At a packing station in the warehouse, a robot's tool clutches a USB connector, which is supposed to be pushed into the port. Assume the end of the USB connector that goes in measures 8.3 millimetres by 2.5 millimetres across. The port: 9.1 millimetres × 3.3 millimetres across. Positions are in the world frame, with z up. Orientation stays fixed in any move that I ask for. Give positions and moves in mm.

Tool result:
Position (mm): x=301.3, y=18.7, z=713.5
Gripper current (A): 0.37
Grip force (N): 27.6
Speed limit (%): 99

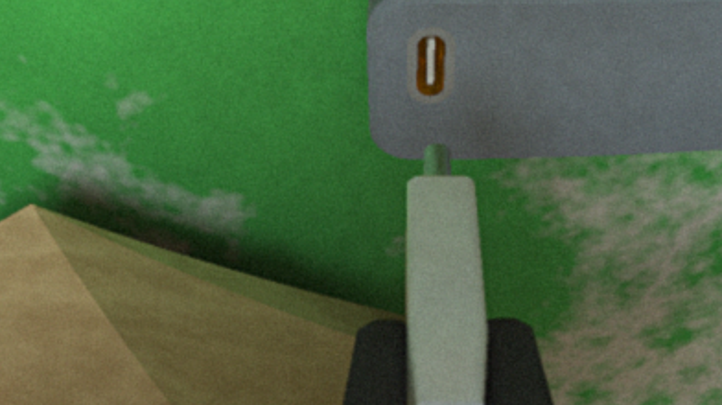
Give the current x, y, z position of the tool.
x=301.3, y=18.7, z=713.5
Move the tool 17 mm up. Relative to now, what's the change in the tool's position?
x=0.0, y=0.0, z=17.0
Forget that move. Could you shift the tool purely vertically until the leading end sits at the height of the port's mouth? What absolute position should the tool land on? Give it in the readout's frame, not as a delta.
x=301.3, y=18.7, z=696.0
